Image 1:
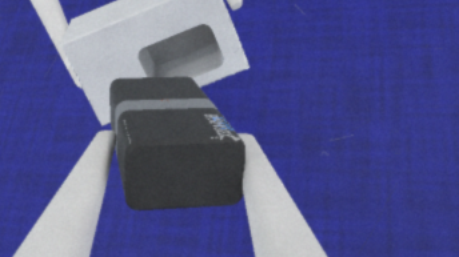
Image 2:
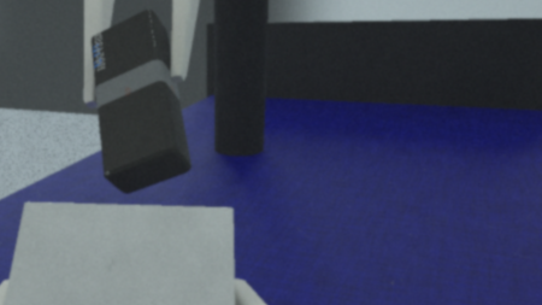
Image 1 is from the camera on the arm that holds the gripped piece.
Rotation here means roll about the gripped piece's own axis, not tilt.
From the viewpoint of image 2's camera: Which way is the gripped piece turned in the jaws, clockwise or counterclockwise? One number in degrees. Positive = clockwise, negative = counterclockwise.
1
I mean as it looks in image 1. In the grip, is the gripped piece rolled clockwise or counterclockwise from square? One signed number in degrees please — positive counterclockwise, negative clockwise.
1
